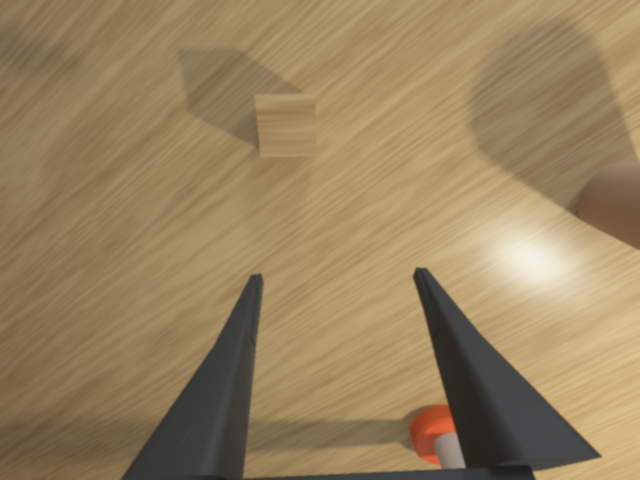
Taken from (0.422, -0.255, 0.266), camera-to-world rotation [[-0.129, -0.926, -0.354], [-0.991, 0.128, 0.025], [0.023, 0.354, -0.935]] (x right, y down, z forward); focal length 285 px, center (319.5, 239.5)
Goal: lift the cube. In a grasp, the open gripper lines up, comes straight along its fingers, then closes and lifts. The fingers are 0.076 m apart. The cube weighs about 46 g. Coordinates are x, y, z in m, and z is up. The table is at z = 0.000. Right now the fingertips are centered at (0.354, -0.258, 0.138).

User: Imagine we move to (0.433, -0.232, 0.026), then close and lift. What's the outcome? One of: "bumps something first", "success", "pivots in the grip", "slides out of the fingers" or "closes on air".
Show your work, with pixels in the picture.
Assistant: Open fingertips: (232, 123) and (330, 119)
Their height above the table: 0.026 m
Way in: clear.
The fingers overlap it by 0.020 m from their tips.
Width at the pads: 0.042 m
Once gripped, the pads press on it head-on.
Weight: about 46 g
Center of mass: (289, 126)
The pads can hold that.
Answer: success

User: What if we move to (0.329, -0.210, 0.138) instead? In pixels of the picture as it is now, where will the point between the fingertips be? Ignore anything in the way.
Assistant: (255, 326)
